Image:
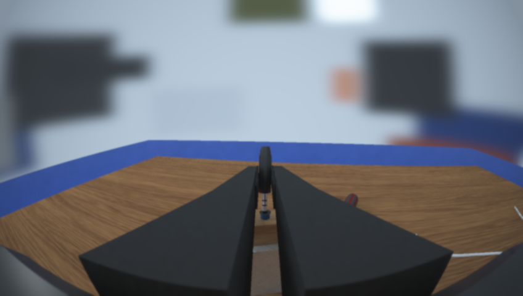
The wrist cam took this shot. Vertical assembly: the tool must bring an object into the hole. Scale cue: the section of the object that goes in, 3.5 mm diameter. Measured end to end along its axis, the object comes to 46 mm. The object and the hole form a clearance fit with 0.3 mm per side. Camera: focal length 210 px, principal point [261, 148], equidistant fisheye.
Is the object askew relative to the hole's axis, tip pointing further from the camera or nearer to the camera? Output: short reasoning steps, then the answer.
If it were straight, the object would be seen about 62° from end-on
It's seen about 72° from end-on
Its top leans 72 - 62 = 10° further from the camera, so its tip points nearer to the camera
Final answer: nearer

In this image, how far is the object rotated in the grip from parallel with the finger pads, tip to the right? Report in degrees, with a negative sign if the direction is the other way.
-2

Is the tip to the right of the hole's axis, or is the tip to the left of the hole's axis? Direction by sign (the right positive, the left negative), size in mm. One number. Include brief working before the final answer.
Tip at [264, 211], hole at [265, 212]
Gap along the axis ≈ 0.4 mm
Pushed straight in, it lands at [264, 211]
Its miss has a component of 0.8 px to the left
Scale that way ≈ 1.41 px/mm
Offset = 0.8 / 1.41 = 0.6 mm
Final answer: -0.6

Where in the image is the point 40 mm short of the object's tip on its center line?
[265, 155]

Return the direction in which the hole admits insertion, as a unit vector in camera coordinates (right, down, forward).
[0.02, 0.98, 0.19]

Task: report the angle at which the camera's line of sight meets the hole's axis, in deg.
62°

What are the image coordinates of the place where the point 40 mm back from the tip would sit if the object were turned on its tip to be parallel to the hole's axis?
[263, 156]
